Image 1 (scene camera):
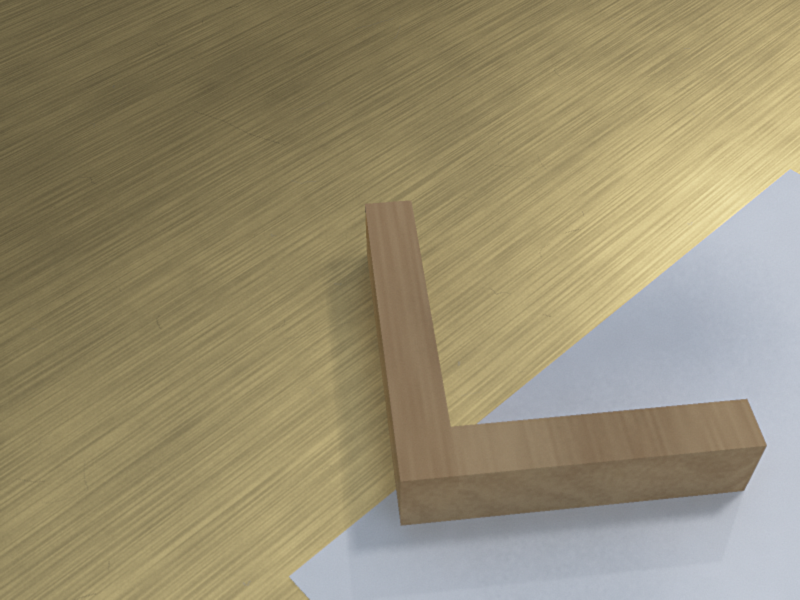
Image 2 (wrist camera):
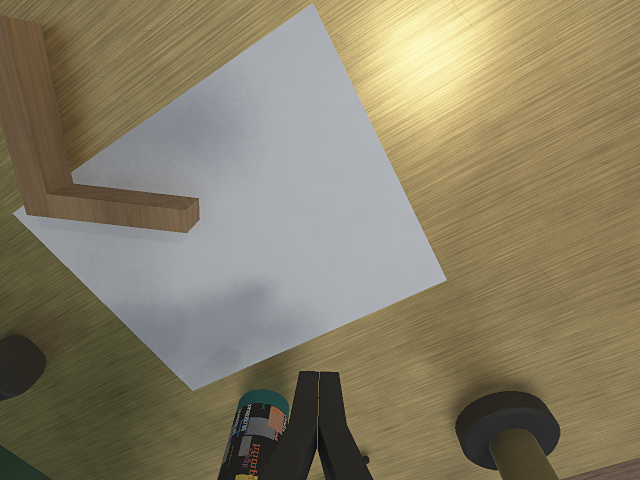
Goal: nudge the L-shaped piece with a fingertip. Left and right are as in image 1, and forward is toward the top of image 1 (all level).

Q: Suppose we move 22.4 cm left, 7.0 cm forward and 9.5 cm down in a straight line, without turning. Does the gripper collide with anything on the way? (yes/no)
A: no
